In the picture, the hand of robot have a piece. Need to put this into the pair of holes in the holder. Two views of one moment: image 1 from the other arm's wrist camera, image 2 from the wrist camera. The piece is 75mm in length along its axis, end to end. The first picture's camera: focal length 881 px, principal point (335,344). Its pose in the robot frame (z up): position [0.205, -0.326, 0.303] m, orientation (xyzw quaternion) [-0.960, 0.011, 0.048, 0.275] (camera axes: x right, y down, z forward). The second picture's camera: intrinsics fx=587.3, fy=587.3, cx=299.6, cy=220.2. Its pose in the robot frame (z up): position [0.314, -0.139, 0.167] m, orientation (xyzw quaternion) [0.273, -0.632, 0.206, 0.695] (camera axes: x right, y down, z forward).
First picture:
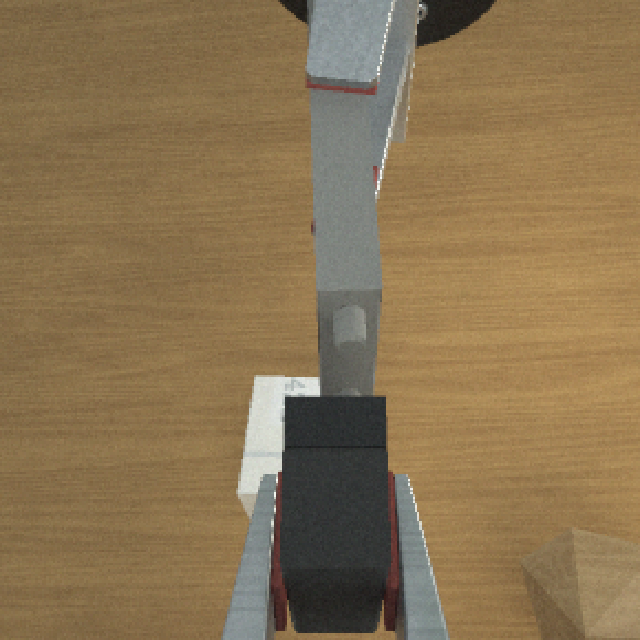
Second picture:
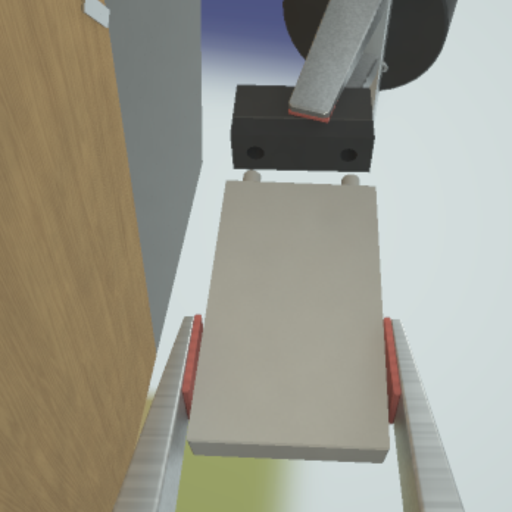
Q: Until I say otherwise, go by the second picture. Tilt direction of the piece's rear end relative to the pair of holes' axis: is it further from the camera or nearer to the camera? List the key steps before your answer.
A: If it were straight, the piece would be seen about 46° from end-on
It's seen about 48° from end-on
Its rear end leans 48 - 46 = 2° further from the camera, so its tip points nearer to the camera
Answer: Further
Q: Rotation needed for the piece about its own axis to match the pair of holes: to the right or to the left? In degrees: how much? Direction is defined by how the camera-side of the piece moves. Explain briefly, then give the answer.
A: Across its tip, its midline runs from (243,174) to (359,178)
Matched to the pair of holes, that would run from (243,174) to (359,178)
So it's rolled about 0°
Answer: 0°
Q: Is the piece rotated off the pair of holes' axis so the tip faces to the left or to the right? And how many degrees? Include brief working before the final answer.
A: Tip at (301,176)
50 mm back along its center line: (293,338)
If it were straight, that would be at (298,335)
The difference has a component of 4.6 px to the left
At about 4.37 px/mm, that's 4.6 / 4.37 = 1.1 mm
Its rear end leans asin(1.1 / 50) = 1° that way, so its tip points to the right
Answer: 1° right
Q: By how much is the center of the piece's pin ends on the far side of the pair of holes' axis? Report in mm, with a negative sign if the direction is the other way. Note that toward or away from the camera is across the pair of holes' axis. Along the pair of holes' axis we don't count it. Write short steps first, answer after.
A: The second picture: tip at (301,176), pair of holes at (302,154)
The first picture: tip at (349,389), pair of holes at (335,453)
Let g be the gap along the axis, d the offset away from the second picture's camera, and s the offset to the right in the second picture
s ≈ 0.0 mm
In the second picture it looks 6.3 mm out along the axis: 0.69 g + 0.72 d = 6.3
In the first picture it looks 2.4 mm across the axis (right is positive): -1.0 d + 0.01 s = 2.4
Solving: g = 11.6 mm, d = -2.4 mm
Answer: -2.4
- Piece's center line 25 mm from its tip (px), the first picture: (343,266)
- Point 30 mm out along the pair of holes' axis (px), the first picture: (335,295)
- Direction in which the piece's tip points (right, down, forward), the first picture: [0.04, 0.86, -0.51]
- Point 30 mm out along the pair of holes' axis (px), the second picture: (300,233)
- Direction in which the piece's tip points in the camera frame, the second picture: [0.04, -0.79, 0.61]
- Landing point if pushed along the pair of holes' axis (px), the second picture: (302,148)
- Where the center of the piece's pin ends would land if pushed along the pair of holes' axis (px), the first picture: (350,453)
